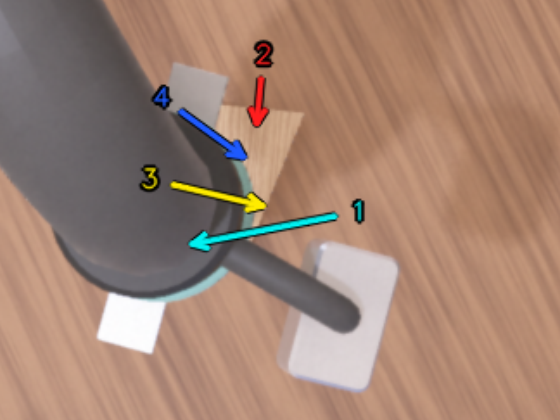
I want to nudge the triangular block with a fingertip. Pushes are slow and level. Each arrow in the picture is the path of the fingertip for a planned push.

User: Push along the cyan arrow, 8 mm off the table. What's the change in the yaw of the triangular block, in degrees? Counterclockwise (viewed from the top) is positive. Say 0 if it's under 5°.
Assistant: -29
